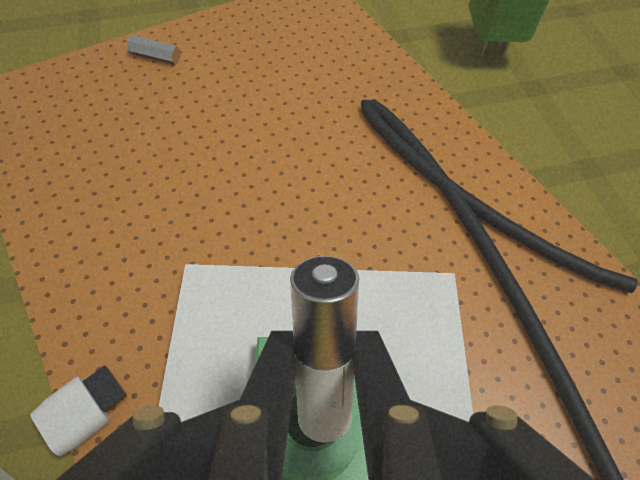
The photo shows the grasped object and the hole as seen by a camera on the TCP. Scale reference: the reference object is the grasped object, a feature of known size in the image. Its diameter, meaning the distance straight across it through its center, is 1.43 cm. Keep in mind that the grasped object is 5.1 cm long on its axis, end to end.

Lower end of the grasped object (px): (324, 418)
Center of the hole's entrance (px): (312, 416)
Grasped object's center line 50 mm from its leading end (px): (324, 276)
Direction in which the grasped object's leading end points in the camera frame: [0.00, 0.80, 0.59]
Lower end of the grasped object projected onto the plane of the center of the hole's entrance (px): (324, 421)
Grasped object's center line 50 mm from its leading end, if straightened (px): (334, 362)
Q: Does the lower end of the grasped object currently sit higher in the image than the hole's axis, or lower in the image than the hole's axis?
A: Lower
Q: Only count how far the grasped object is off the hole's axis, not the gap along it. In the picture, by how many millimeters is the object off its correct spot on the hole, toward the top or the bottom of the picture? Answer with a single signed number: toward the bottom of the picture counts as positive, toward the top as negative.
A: +1 mm
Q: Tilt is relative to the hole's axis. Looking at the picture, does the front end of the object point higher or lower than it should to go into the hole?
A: lower
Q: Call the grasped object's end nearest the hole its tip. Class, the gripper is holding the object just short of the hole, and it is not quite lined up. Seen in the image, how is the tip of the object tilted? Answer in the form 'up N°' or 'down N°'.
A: down 22°
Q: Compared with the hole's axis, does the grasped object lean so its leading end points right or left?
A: Right
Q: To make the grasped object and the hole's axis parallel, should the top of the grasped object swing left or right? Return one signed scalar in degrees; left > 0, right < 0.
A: -2
